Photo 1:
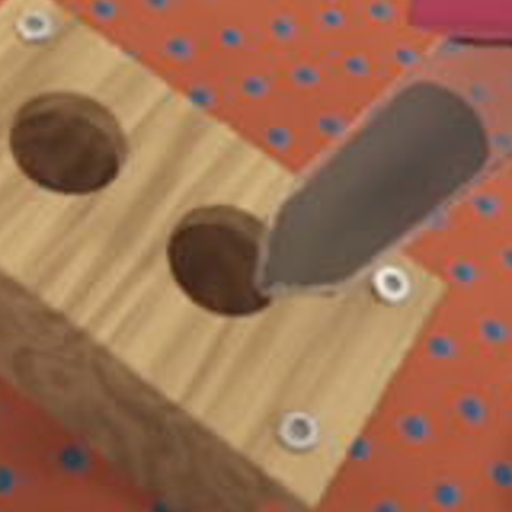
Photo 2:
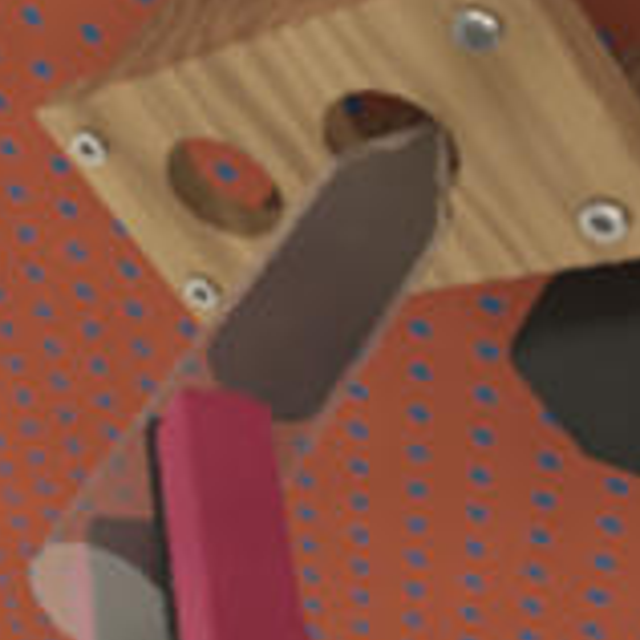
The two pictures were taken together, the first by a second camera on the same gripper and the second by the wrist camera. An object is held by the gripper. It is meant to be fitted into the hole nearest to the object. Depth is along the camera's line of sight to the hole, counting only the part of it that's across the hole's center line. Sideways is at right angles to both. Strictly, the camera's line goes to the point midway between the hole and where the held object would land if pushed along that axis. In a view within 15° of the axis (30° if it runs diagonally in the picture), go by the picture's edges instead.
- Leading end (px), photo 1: (266, 283)
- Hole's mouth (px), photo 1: (227, 259)
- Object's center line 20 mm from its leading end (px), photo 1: (357, 203)
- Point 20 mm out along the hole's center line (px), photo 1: (282, 171)
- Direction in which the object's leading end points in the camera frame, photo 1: [-0.40, 0.55, 0.73]
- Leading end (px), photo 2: (429, 138)
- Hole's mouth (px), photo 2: (389, 148)
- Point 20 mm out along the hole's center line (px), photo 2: (289, 291)
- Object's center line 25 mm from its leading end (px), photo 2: (318, 297)
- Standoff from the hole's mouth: 0.4 mm
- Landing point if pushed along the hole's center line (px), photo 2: (431, 135)
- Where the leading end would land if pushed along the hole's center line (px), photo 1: (265, 285)

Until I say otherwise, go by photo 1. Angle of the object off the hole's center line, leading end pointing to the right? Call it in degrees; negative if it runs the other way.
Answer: -8

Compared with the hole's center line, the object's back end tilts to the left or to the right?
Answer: Right
